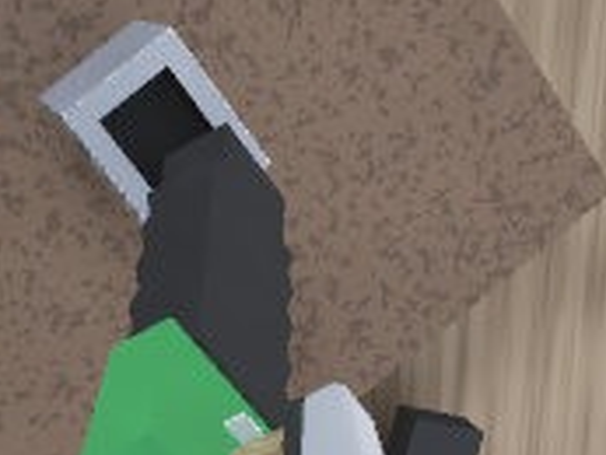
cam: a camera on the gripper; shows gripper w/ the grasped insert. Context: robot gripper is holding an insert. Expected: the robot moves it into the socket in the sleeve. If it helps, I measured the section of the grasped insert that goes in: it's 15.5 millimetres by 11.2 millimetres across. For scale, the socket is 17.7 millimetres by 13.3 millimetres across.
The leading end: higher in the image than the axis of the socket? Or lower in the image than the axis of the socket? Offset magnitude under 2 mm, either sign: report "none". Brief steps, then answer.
Leading end at x=225, y=175, socket at x=169, y=140
Gap along the axis ≈ 5.5 mm
Pushed straight in, it lands at x=218, y=171
Its miss has a component of 32.3 px down in the image
Scale that way ≈ 6.63 px/mm
Offset = 32.3 / 6.63 = 4.9 mm
Final answer: Lower

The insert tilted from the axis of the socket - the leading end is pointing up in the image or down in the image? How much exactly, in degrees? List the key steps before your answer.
Leading end at x=225, y=175
50 mm back along its center line: x=208, y=386
If it were straight, that would be at x=314, y=229
The difference has a component of 160.9 px down in the image
At about 8.0 px/mm, that's 160.9 / 8.0 = 20.1 mm
Its back end leans asin(20.1 / 50) = 24° that way, so its leading end points up in the image
Final answer: Up, 24°

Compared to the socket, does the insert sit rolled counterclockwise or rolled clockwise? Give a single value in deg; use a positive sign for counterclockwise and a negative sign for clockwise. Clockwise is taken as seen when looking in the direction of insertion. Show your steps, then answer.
Across its leading end, its midline runs from x=197, y=192 to x=255, y=159
Matched to the socket, that would run from x=197, y=192 to x=254, y=158
So it's rolled about 1° clockwise
Final answer: -1

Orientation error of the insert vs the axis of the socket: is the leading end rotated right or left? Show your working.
Leading end at x=225, y=175
50 mm back along its center line: x=208, y=386
If it were straight, that would be at x=314, y=229
The difference has a component of 98.3 px left
At about 7.96 px/mm, that's 98.3 / 7.96 = 12.3 mm
Its back end leans asin(12.3 / 50) = 14° that way, so its leading end points right
Final answer: Right
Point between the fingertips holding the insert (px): x=236, y=452
